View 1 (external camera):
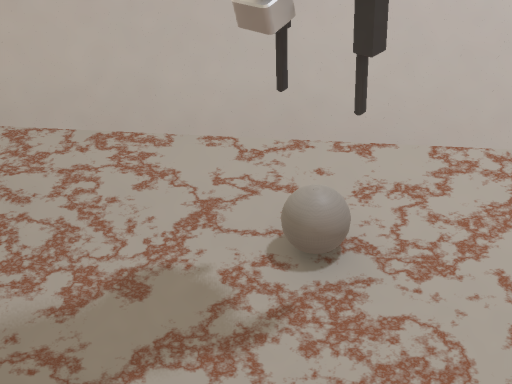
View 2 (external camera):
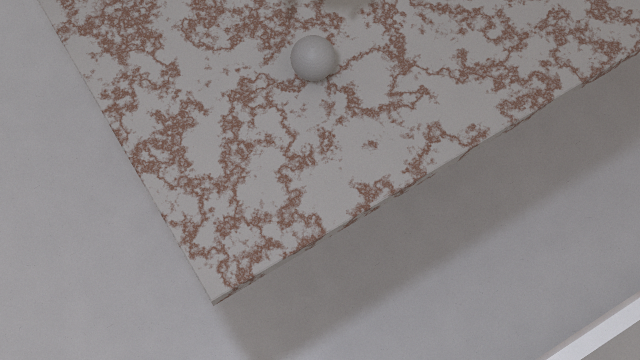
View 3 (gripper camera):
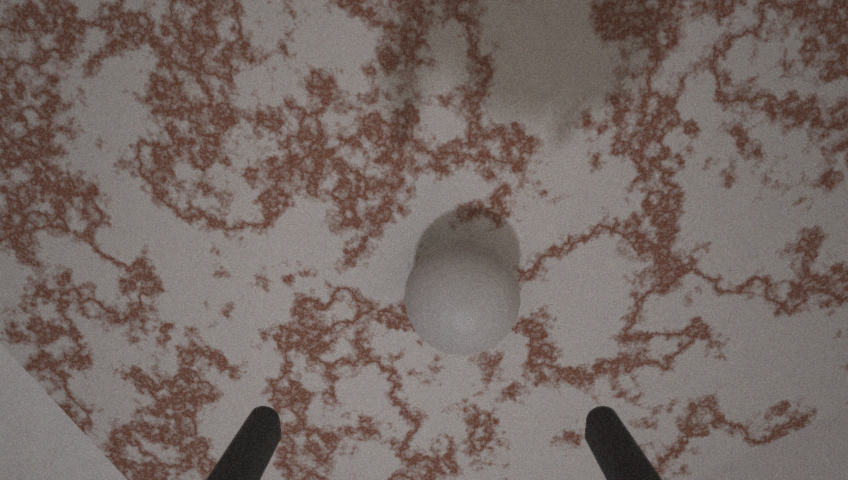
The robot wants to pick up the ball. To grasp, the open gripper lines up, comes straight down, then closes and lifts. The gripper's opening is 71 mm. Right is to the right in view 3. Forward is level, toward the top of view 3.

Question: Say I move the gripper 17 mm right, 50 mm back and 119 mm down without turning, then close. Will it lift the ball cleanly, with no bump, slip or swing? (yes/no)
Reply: no

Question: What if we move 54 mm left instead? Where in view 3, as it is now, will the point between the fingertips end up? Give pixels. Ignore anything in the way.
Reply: (205, 419)

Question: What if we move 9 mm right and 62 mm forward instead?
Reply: (477, 153)
